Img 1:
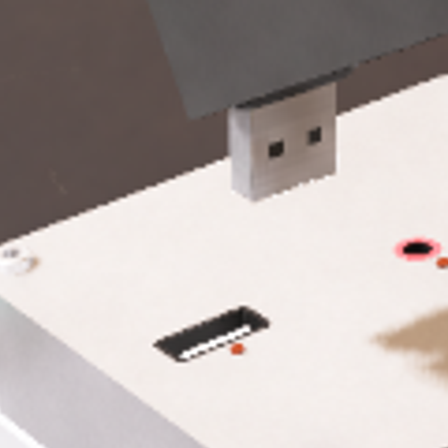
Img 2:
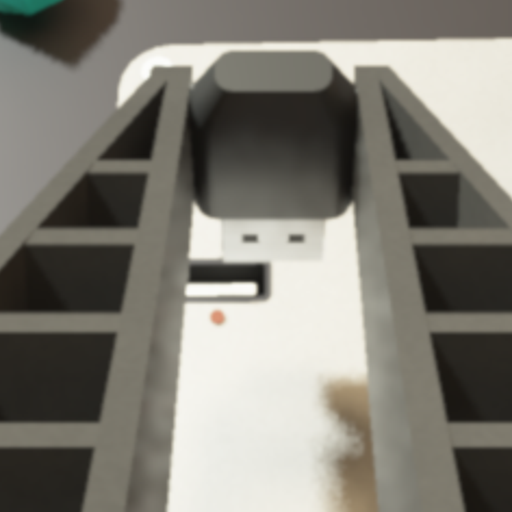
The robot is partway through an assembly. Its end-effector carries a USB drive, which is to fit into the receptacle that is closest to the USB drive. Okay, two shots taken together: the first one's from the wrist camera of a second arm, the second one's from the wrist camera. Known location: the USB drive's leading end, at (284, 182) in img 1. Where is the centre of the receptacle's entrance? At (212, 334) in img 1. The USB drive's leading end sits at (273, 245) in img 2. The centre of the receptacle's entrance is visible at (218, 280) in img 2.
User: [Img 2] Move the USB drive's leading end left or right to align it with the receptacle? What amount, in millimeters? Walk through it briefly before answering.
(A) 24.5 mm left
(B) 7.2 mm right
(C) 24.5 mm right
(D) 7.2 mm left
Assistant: Tip at (273, 245), receptacle at (218, 280)
Gap along the axis ≈ 19.5 mm
Pushed straight in, it lands at (278, 319)
Its miss has a component of 56.0 px right
Scale that way ≈ 7.77 px/mm
Offset = 56.0 / 7.77 = 7.2 mm
Final answer: D
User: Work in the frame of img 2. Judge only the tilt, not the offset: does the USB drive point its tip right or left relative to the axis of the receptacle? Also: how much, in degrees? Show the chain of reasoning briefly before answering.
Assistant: Tip at (273, 245)
30 mm back along its center line: (273, 104)
If it were straight, that would be at (264, 104)
The difference has a component of 9.2 px right
At about 9.64 px/mm, that's 9.2 / 9.64 = 1.0 mm
Its rear end leans asin(1.0 / 30) = 2° that way, so its tip points left
Final answer: Left, 2°
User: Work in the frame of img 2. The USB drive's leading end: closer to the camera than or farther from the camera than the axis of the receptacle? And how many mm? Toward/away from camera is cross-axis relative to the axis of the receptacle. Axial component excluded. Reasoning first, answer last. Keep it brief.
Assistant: Img 2: tip at (273, 245), receptacle at (218, 280)
Img 1: tip at (284, 182), receptacle at (212, 334)
Let g be the gap along the axis, d the offset away from img 2's camera, and s the offset to the right in img 2
s ≈ 7.2 mm
In img 2 it looks 3.2 mm out along the axis: 0.46 g + 0.89 d - 0.03 s = 3.2
In img 1 it looks 16.6 mm out along the axis: 0.87 g + 0.4 d + 0.31 s = 16.6
Solving: g = 19.3 mm, d = -6.2 mm
Final answer: Closer, 6.2 mm
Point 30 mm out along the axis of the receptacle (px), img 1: (195, 103)
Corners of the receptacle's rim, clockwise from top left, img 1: (159, 343), (242, 309), (265, 324), (181, 359)
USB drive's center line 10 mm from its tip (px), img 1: (282, 101)
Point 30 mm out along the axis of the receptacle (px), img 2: (203, 158)
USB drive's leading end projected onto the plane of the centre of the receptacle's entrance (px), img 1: (291, 329)
